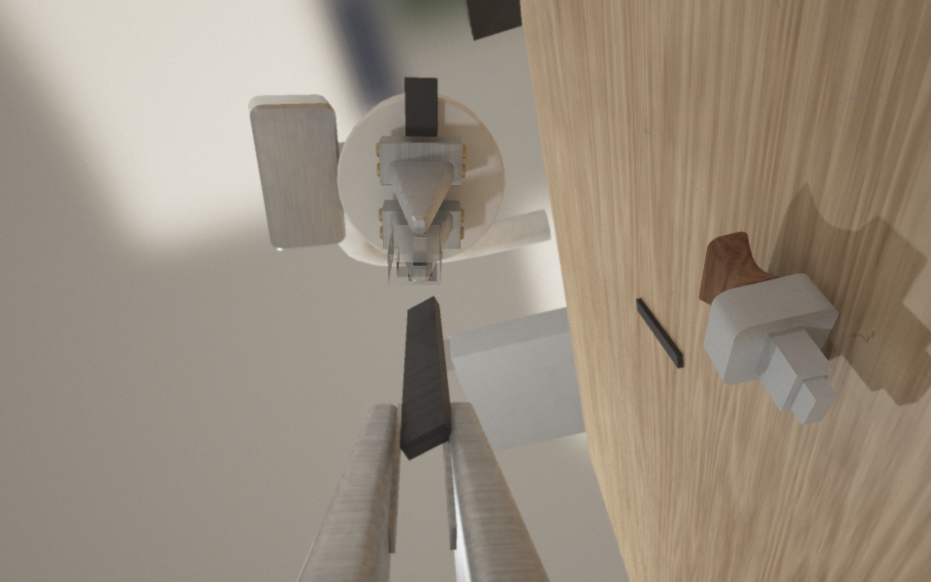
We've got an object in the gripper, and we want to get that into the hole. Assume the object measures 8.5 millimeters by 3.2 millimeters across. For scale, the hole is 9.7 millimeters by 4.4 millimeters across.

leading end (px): (423, 307)
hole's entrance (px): (414, 269)
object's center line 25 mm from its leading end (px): (424, 344)
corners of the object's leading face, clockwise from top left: (407, 309), (433, 295), (439, 304), (413, 319)
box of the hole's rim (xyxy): [396, 262, 432, 277]
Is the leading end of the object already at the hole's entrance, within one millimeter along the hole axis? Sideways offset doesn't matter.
yes
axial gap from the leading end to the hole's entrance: 0.6 mm
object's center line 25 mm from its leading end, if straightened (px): (422, 354)
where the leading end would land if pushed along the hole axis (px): (423, 306)
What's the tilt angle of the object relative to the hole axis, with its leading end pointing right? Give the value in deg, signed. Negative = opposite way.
-1
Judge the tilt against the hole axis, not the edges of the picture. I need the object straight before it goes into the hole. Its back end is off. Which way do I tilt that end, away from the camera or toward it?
Away from the camera.
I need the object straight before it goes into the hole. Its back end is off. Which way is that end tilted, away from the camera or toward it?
Toward the camera.
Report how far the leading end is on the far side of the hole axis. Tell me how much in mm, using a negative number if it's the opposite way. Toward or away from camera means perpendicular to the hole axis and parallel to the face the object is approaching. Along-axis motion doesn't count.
11.1
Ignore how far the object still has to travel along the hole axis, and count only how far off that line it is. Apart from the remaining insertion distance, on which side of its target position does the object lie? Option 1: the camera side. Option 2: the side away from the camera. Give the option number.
2
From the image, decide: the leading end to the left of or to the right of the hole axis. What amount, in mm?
2.8 mm right
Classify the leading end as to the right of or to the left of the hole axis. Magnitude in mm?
2.8 mm right
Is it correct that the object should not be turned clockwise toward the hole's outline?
No
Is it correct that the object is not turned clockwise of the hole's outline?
Yes
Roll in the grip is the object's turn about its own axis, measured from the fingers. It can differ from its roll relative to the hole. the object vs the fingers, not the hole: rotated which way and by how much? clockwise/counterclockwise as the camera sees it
counterclockwise, 29°
